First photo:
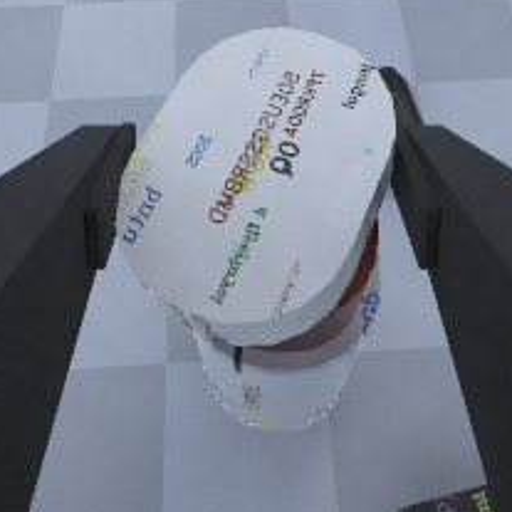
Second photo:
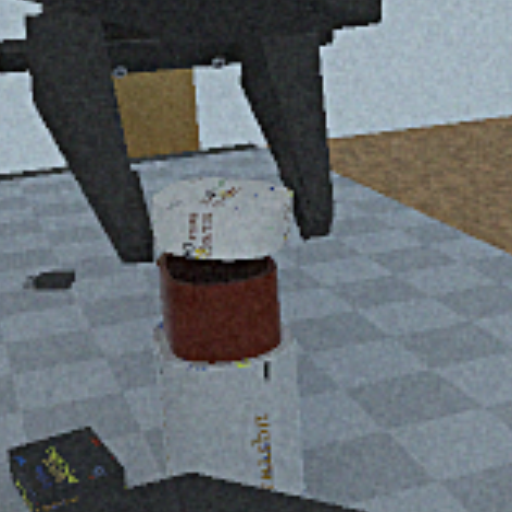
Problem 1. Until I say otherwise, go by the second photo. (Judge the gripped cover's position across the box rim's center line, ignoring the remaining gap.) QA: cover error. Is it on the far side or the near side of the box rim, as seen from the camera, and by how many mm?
Far side, 3.4 mm
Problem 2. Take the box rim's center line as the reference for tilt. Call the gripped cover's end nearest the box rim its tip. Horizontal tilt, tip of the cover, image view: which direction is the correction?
Right
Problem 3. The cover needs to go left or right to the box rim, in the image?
Left
